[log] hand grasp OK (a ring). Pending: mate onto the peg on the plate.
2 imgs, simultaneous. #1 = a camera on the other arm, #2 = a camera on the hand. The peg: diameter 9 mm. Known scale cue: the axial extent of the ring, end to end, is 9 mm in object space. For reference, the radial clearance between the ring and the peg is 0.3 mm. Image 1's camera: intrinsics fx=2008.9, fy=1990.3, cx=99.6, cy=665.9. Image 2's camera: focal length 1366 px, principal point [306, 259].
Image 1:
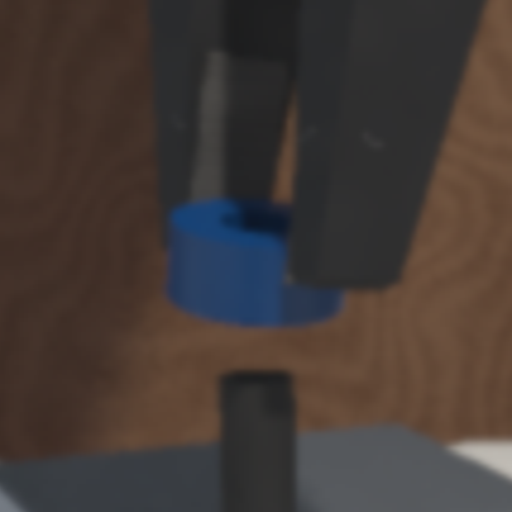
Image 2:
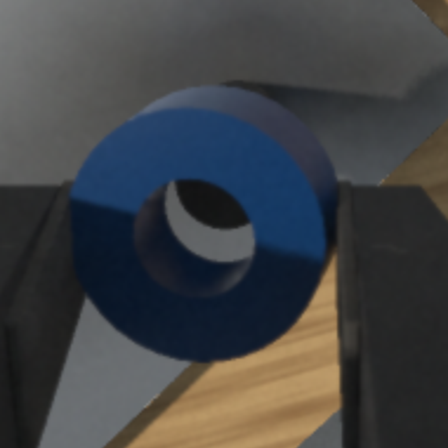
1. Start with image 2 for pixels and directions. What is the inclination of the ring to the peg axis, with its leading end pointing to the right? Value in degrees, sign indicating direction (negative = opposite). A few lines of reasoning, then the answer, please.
Leading end at [221, 207]
10 mm back along its center line: [191, 241]
If it were straight, that would be at [213, 241]
The difference has a component of 23.0 px to the left
At about 13.01 px/mm, that's 23.0 / 13.01 = 1.8 mm
Its back end leans asin(1.8 / 10) = 10° that way, so its leading end points to the right
So: +10
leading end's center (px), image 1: [254, 300]
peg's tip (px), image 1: [256, 375]
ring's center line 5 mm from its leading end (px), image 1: [258, 258]
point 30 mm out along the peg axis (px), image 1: [252, 112]
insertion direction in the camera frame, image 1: [0.04, 0.94, 0.33]
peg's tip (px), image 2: [224, 181]
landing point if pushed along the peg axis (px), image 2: [226, 181]
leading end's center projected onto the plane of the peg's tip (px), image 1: [255, 375]
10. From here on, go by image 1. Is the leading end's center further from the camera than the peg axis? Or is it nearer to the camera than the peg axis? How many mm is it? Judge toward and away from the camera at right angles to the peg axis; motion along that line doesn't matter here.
0.1 mm further
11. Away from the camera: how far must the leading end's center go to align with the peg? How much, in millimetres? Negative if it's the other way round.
-0.1
